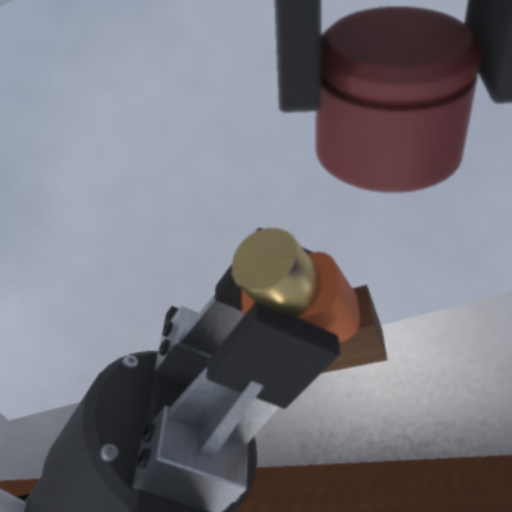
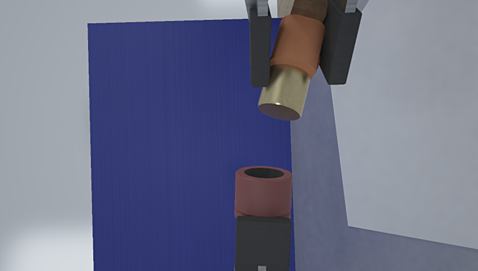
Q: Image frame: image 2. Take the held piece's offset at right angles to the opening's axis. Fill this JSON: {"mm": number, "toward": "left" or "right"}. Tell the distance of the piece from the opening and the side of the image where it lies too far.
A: {"mm": 5.4, "toward": "right"}

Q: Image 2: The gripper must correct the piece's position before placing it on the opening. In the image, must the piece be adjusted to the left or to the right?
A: To the left

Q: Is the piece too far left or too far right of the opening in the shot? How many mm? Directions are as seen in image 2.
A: Right, 5.4 mm

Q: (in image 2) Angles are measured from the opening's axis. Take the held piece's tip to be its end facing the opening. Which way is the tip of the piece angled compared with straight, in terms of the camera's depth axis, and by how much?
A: Toward the camera, 22°

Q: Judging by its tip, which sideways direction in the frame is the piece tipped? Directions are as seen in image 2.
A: Left

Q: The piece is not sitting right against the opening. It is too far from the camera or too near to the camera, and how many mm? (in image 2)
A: Too near to the camera, by 25.8 mm.

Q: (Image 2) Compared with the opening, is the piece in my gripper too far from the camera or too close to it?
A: It's too close to the camera.
